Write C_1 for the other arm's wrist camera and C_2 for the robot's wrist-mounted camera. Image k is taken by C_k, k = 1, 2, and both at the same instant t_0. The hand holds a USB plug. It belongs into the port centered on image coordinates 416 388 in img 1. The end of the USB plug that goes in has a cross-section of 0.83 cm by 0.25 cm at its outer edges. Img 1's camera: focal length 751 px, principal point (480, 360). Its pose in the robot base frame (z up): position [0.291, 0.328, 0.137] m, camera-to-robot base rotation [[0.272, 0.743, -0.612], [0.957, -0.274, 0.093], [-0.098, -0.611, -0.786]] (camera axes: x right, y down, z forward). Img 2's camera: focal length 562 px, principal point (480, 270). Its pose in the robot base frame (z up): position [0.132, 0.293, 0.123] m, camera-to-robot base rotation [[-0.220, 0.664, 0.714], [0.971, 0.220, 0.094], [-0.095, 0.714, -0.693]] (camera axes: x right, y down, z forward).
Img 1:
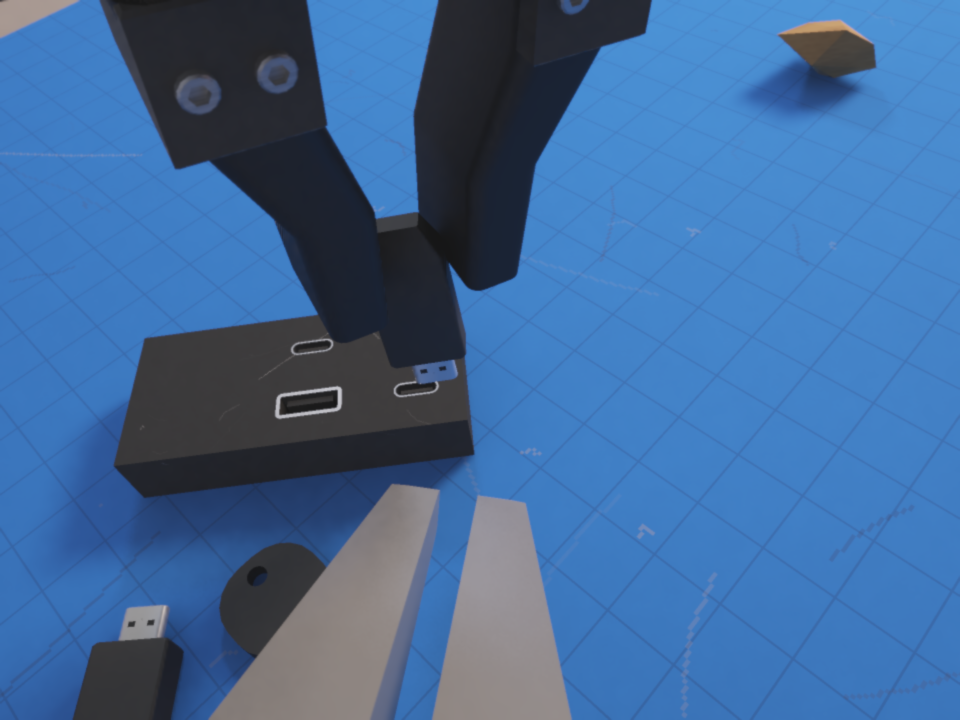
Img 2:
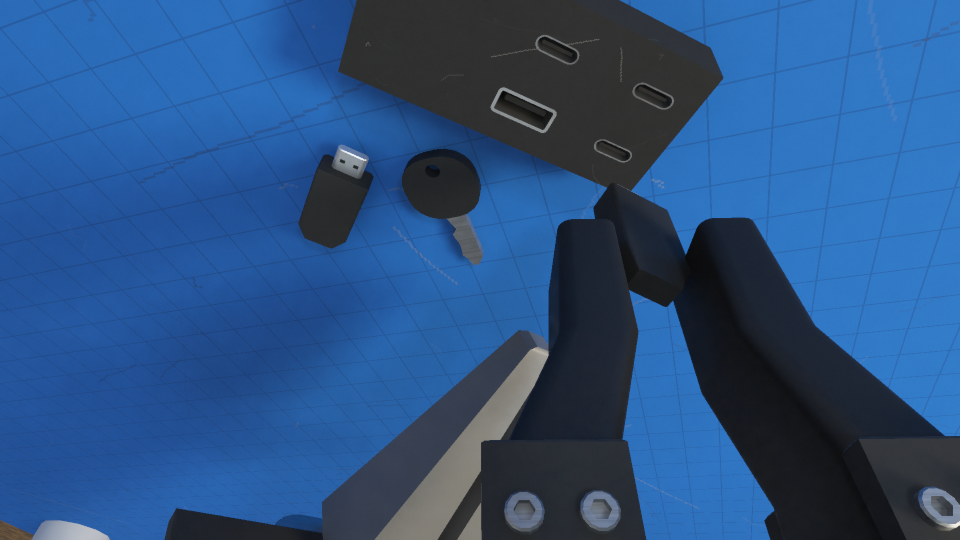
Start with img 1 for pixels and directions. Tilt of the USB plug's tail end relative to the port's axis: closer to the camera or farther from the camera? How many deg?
farther, 10.9°
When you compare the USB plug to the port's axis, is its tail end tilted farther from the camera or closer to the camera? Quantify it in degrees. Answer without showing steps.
farther, 10.9°
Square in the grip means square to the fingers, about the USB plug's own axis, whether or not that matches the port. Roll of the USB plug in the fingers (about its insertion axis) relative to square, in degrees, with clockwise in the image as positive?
26.7°
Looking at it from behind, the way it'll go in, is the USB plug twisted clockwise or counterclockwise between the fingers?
clockwise
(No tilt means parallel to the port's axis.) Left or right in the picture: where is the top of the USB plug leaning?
Left
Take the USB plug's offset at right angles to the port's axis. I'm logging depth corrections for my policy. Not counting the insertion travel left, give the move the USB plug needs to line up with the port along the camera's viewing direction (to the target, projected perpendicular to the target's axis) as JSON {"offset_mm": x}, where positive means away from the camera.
{"offset_mm": 4.8}
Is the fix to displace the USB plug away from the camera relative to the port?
Yes
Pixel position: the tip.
(437, 377)
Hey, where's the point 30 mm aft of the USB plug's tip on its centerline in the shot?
(399, 249)
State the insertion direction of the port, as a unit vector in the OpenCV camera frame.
[0.10, 0.61, 0.79]
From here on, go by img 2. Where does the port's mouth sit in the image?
(612, 150)
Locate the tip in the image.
(625, 193)
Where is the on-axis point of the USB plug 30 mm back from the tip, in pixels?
(648, 271)
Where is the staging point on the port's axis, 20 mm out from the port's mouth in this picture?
(619, 207)
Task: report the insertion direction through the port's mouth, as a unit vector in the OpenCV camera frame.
[0.09, -0.71, 0.69]
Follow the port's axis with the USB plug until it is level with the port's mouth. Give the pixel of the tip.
(622, 172)
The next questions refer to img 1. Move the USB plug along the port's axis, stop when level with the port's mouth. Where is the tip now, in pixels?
(442, 401)
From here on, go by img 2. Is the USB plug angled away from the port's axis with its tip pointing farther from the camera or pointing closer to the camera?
farther
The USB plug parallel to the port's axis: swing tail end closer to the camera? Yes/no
no
